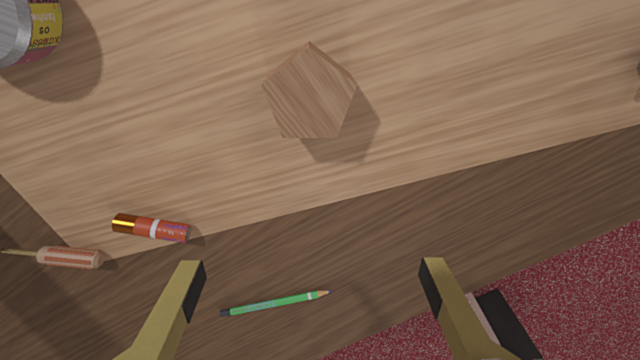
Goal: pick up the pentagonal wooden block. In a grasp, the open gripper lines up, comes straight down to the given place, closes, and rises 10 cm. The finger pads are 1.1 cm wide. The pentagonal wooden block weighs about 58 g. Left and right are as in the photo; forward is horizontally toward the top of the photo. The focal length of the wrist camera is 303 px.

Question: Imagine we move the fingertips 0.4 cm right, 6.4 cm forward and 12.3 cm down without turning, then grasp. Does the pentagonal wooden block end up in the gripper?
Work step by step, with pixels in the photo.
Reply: Open fingertips: (247, 66) and (386, 67)
Their height above the table: 1.9 cm
Way in: clear.
The fingers overlap it by 1.9 cm from their tips.
They meet a corner or a slope.
That's too steep for friction to hold.
Answer: No
